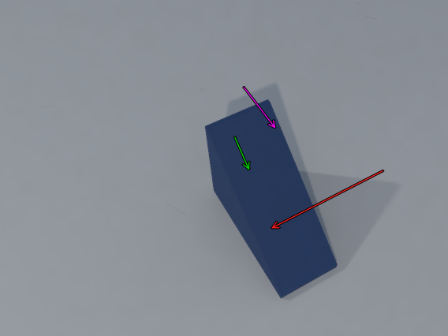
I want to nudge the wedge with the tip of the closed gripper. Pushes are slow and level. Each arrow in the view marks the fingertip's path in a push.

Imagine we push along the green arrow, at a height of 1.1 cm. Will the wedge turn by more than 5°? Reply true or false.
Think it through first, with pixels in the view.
The push goes from (234, 137) to (248, 168).
In the view, it goes mostly down.
The center of mass is at (262, 193). Projected to the push's height, it's at (262, 199).
The push's line passes through the center of mass.
Pushing down, through the center of mass, slides it with almost no turn.
Answer: false
